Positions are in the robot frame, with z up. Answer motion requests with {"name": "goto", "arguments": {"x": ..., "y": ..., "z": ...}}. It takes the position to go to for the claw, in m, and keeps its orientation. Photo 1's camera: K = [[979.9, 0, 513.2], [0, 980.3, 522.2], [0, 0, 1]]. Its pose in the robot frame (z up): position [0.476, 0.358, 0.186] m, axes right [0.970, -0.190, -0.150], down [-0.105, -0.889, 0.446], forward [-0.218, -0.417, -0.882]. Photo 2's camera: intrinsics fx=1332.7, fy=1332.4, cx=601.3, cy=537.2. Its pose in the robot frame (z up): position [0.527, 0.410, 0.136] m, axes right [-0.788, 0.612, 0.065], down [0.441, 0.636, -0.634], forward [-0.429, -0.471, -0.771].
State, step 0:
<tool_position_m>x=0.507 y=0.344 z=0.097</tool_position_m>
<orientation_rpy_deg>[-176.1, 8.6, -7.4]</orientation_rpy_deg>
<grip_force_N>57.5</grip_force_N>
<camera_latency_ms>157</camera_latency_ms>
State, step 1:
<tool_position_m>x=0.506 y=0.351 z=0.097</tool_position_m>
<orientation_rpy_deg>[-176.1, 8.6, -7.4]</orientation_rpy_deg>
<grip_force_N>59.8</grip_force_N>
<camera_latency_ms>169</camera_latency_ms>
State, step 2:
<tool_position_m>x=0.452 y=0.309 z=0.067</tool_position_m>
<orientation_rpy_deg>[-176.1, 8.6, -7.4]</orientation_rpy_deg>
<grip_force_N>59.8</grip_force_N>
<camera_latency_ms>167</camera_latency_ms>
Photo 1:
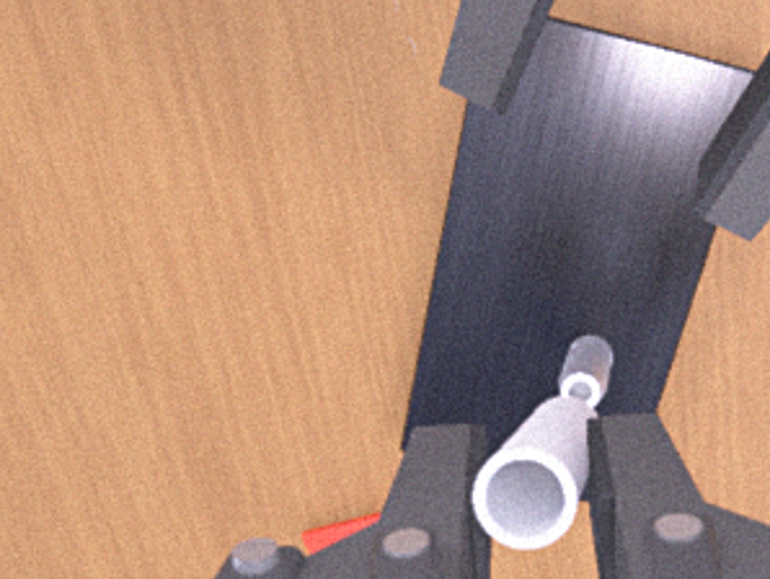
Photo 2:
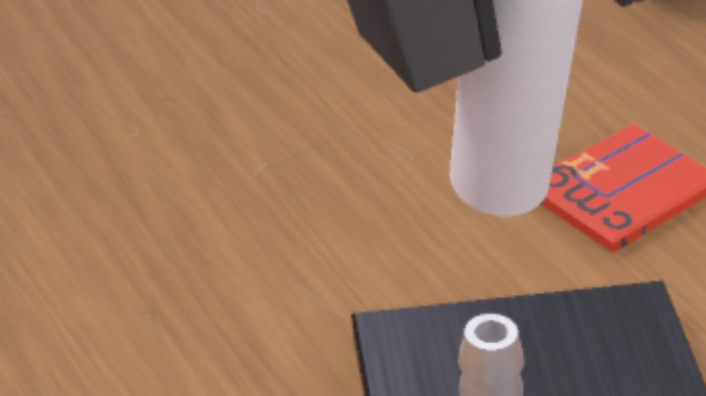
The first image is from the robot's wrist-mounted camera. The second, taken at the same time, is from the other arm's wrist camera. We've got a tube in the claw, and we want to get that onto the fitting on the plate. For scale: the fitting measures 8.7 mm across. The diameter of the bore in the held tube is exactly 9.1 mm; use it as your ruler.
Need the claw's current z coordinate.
0.067 m
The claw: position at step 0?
x=0.507 y=0.344 z=0.097
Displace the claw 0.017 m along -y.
{"name": "goto", "arguments": {"x": 0.452, "y": 0.292, "z": 0.067}}
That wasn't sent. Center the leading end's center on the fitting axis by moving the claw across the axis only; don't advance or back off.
{"name": "goto", "arguments": {"x": 0.452, "y": 0.307, "z": 0.067}}
